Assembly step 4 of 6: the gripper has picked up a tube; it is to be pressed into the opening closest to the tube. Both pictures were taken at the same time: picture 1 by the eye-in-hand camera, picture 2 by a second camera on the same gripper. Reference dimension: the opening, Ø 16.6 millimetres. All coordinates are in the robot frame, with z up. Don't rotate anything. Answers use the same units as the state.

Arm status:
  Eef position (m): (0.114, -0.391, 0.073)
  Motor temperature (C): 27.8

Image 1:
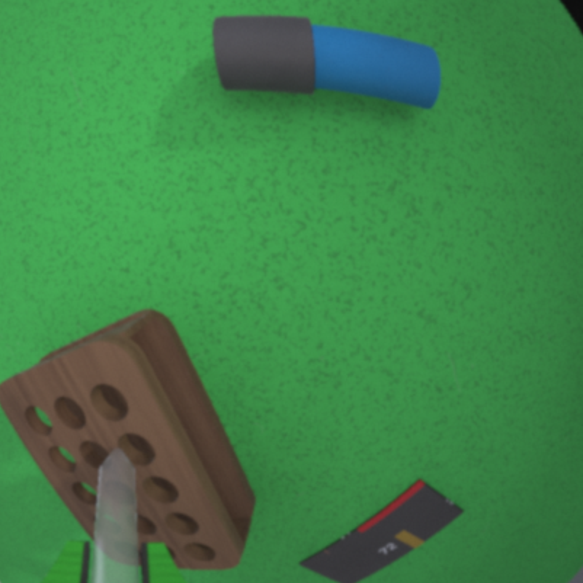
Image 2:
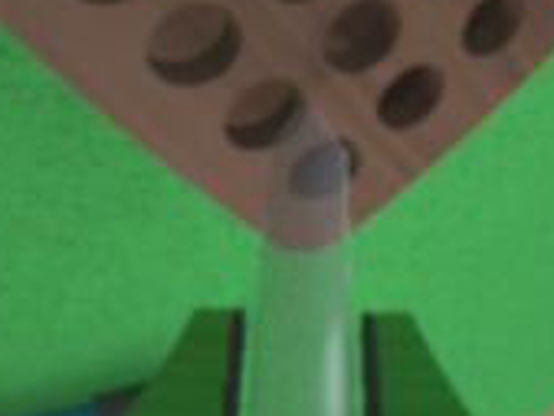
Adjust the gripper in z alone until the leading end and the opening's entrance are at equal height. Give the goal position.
(0.114, -0.391, 0.070)
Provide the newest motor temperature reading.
27.8 C
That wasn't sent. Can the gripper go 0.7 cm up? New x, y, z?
(0.114, -0.391, 0.080)
